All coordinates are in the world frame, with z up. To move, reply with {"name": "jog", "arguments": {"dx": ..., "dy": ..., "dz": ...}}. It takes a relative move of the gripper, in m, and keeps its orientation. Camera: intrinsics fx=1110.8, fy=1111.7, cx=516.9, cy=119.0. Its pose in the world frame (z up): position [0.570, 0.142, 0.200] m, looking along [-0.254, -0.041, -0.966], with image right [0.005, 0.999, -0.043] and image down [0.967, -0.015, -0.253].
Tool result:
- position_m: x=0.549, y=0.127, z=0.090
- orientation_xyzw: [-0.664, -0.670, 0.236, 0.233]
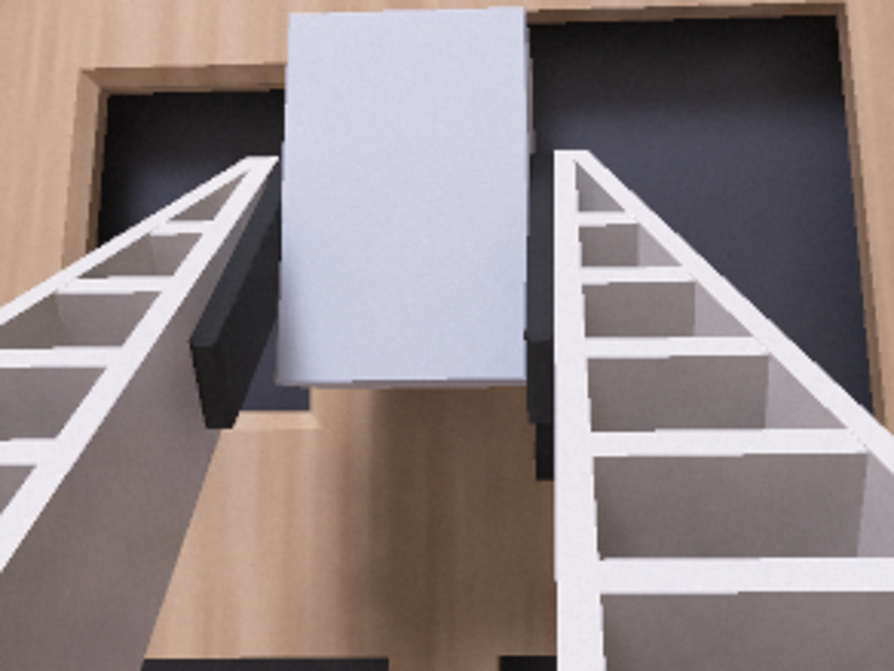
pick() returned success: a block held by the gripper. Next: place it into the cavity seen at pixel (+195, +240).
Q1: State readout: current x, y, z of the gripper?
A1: x=0.549, y=0.127, z=0.090

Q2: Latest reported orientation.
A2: [-0.664, -0.670, 0.236, 0.233]

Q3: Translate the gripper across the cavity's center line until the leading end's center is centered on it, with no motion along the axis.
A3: {"name": "jog", "arguments": {"dx": 0.000, "dy": -0.030, "dz": 0.000}}
